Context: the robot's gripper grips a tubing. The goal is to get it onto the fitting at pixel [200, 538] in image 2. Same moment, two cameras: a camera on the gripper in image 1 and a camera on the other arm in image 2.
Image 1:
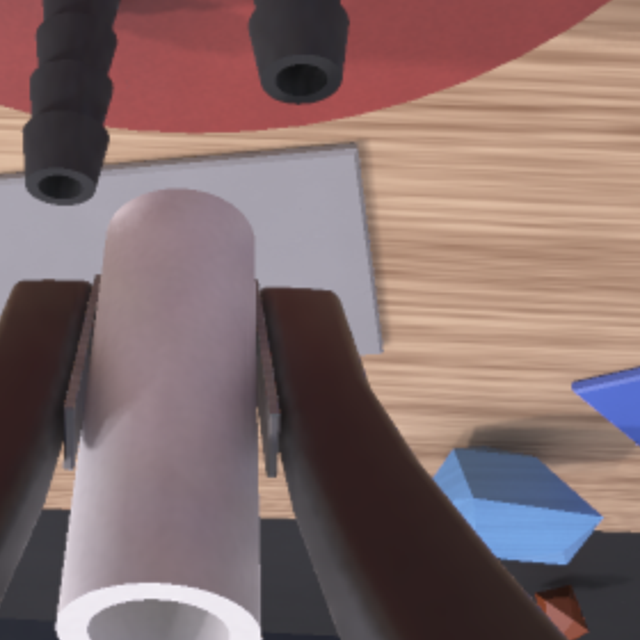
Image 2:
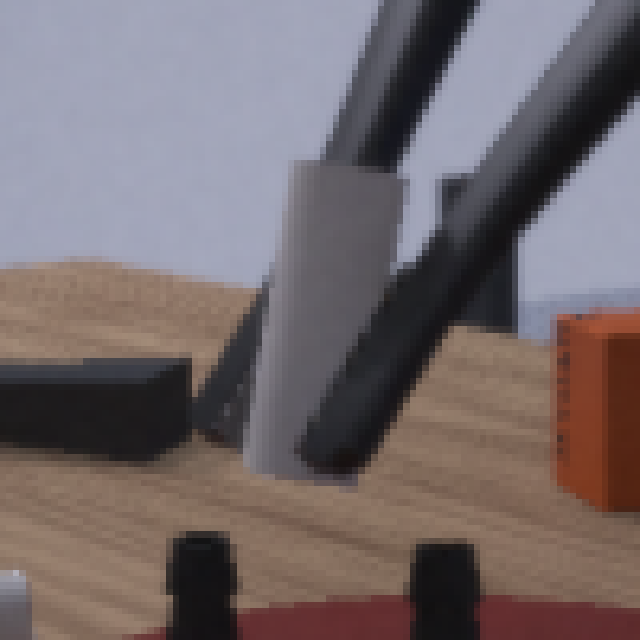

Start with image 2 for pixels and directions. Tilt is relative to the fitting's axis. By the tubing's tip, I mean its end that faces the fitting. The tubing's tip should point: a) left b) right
b
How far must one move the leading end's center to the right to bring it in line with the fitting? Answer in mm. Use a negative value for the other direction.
-10.6
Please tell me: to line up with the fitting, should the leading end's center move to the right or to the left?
left
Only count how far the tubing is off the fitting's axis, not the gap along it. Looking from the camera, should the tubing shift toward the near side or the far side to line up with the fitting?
Far side
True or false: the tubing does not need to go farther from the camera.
False
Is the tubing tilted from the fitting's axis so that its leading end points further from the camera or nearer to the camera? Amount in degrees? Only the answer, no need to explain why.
nearer, 10°
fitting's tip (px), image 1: x=60, y=187
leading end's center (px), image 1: x=180, y=239
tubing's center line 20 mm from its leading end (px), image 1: x=168, y=449
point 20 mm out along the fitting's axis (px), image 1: x=37, y=397
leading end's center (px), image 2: x=299, y=478
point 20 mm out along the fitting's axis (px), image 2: x=196, y=356
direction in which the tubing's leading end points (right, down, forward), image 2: [-0.16, 0.99, 0.05]
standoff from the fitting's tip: 7.8 mm
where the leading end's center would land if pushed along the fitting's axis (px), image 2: x=300, y=550
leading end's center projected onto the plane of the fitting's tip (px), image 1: x=182, y=162
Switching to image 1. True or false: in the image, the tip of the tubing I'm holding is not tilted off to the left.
True
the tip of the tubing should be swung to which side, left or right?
left
